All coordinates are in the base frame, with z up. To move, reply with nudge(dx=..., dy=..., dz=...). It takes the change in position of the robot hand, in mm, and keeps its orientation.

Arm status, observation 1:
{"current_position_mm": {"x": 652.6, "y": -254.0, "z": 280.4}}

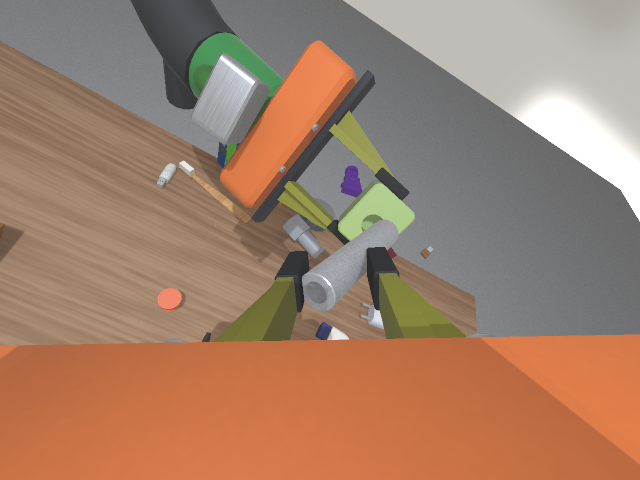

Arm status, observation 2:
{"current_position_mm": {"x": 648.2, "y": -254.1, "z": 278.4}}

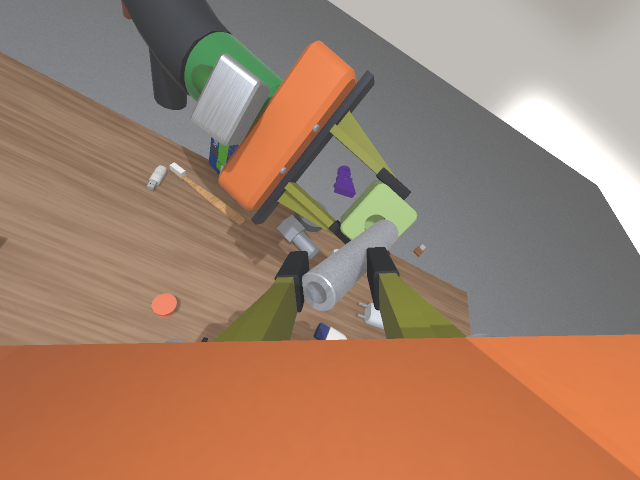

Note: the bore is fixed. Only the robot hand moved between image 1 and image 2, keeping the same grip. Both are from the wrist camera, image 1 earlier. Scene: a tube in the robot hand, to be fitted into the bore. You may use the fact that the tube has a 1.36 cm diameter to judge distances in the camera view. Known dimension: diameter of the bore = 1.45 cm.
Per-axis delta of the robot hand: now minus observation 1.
{"x": -4.4, "y": -0.1, "z": -2.0}
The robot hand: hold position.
nudge(dx=0.0, dy=0.0, dz=0.0)
